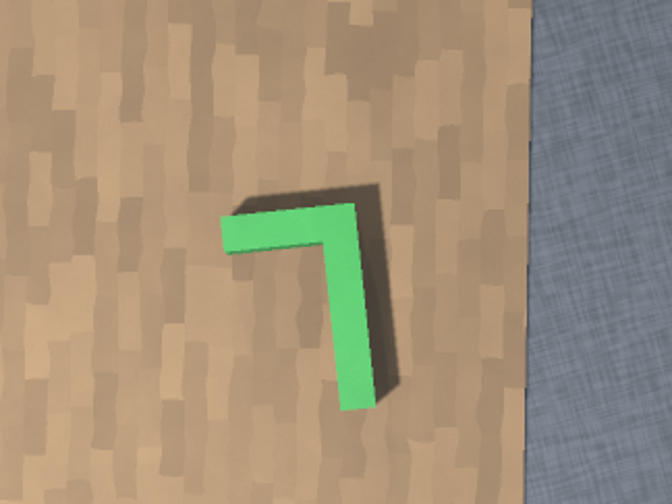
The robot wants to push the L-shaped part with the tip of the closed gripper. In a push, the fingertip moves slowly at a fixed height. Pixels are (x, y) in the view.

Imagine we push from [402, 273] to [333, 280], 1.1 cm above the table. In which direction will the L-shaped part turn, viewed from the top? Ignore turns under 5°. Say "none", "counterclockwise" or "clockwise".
none
